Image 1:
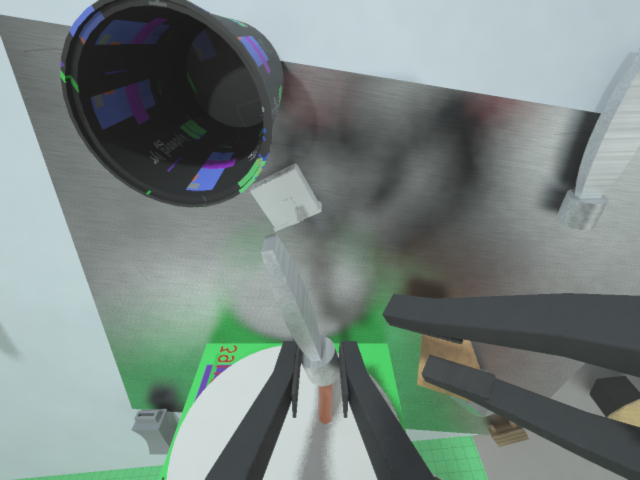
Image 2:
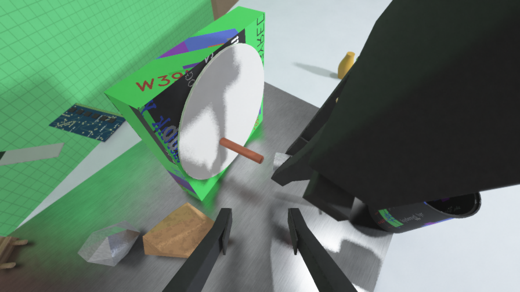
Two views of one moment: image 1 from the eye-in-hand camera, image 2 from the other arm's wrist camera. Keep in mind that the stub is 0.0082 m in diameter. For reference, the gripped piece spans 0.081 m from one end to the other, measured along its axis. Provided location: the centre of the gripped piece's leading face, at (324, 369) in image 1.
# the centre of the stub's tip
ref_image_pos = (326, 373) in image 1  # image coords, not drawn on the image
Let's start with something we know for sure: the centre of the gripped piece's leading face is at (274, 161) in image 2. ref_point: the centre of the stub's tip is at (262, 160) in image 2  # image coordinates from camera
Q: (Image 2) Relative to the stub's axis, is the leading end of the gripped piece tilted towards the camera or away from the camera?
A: Towards
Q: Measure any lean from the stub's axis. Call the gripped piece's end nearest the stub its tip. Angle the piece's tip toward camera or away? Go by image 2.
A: away
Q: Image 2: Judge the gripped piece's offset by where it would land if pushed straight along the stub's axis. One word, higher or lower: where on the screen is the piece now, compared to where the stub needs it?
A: higher
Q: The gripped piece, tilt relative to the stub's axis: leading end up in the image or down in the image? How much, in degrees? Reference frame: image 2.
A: 13° down
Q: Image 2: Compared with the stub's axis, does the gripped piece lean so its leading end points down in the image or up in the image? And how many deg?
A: 13° down
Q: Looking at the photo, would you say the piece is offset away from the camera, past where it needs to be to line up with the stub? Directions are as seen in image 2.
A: No
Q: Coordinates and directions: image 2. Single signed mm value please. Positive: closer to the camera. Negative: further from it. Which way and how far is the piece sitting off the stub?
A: 4.2
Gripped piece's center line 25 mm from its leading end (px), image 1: (311, 338)
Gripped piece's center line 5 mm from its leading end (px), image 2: (280, 163)
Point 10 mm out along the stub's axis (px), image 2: (272, 165)
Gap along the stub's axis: 11.3 mm
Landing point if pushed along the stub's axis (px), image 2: (263, 156)
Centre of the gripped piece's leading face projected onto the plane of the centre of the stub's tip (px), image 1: (324, 382)
